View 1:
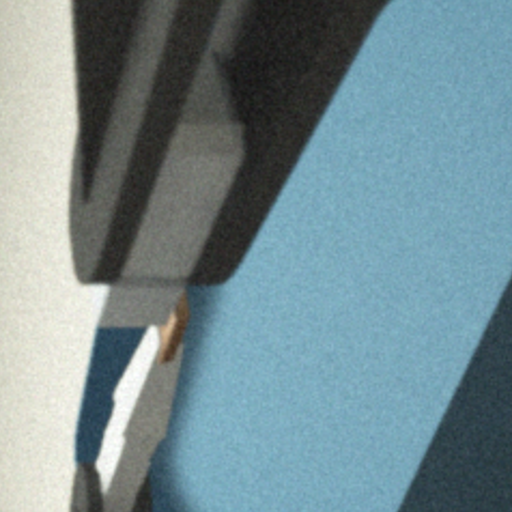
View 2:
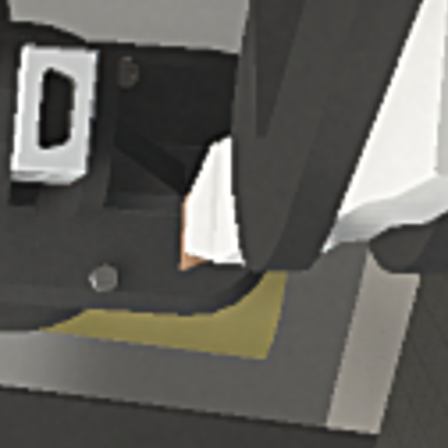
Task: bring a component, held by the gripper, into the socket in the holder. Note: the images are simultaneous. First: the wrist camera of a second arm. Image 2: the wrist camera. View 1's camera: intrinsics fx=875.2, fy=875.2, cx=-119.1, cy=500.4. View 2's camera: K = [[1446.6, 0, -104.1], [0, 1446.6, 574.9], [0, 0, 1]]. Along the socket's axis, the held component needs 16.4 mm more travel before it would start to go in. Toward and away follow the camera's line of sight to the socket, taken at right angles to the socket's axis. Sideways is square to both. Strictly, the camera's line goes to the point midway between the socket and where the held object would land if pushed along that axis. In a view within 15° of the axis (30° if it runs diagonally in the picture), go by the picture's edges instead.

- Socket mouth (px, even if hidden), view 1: (124, 284)
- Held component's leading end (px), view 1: (179, 302)
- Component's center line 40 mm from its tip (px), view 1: (118, 474)
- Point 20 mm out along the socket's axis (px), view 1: (85, 390)
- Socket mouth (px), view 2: (56, 109)
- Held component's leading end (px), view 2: (193, 233)
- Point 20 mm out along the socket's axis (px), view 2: (71, 88)
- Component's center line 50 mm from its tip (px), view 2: (359, 149)
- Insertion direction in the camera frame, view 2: [0.04, -0.22, 0.97]
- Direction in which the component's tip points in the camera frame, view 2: [0.01, -0.14, 0.99]
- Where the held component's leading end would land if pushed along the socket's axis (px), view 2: (168, 235)
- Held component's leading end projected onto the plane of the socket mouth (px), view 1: (223, 206)

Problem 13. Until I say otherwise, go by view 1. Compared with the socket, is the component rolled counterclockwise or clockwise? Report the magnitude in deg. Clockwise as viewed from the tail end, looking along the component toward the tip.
Counterclockwise, 2 degrees

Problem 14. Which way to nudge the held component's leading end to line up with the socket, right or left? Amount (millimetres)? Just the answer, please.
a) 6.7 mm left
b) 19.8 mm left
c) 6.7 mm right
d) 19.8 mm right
a

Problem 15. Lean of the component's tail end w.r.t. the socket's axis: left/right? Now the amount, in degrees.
Right, 3 degrees

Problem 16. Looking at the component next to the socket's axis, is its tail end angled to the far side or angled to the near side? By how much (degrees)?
Near side, 4 degrees

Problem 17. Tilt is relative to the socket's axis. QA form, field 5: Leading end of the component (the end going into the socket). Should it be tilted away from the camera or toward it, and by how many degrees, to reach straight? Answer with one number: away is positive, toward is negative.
-4°

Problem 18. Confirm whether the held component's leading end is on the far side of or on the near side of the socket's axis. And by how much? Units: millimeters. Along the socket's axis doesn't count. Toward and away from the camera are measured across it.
Far side, 15.7 mm

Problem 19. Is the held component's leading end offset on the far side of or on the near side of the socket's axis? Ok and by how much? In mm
Far side, 15.7 mm

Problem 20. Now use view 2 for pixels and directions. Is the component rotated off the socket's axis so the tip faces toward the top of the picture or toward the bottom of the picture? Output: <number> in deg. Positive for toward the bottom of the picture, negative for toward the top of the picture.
5

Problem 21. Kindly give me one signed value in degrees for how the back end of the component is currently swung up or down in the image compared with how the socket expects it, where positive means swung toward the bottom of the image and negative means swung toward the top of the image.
-5°
